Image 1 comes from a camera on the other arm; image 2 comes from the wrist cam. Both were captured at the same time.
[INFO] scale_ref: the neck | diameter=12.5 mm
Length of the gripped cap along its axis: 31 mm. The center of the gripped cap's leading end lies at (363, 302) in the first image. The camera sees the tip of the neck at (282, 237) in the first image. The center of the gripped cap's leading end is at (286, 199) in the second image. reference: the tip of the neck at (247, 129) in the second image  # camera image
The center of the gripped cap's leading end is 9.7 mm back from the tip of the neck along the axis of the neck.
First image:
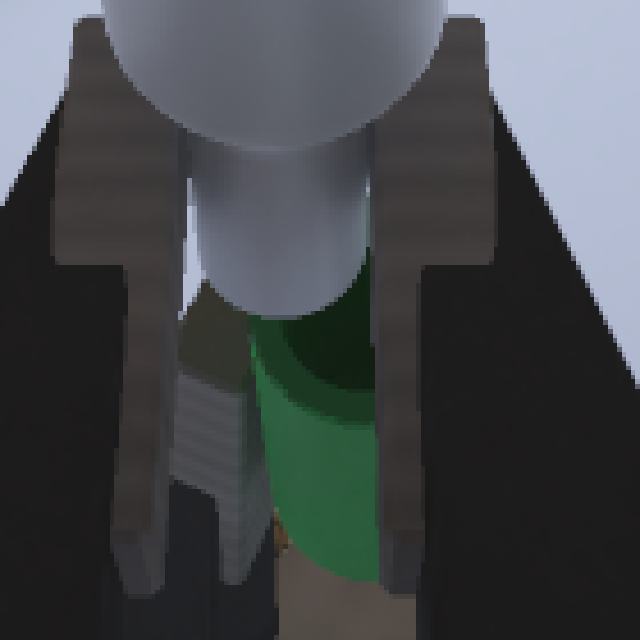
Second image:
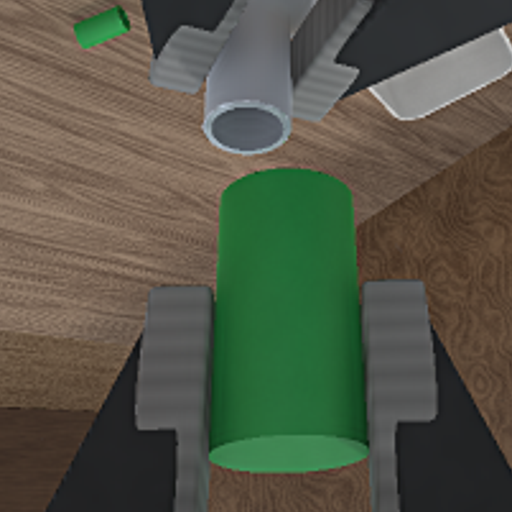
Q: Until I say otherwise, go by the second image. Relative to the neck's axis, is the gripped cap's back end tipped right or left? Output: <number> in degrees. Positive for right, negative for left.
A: 0
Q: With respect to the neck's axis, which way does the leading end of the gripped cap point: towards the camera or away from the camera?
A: towards
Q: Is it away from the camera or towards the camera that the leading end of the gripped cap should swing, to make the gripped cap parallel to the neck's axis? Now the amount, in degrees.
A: away, 5°
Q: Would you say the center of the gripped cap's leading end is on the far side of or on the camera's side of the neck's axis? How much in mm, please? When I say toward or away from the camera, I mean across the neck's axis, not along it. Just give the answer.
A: far side, 2.7 mm
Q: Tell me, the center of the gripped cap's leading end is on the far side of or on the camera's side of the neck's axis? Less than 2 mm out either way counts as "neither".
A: far side
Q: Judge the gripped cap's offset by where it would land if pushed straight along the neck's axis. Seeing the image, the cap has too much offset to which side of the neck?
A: The right
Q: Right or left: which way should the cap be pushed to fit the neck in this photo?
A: It should be pushed to the left.
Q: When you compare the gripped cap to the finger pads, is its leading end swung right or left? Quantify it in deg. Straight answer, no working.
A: 0°
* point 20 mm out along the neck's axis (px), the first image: (285, 380)
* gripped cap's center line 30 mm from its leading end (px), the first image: (368, 461)
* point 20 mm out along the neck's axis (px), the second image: (242, 259)
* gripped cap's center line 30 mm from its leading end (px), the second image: (289, 441)
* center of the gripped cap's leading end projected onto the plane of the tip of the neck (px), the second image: (286, 141)
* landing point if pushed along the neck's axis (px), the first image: (365, 229)
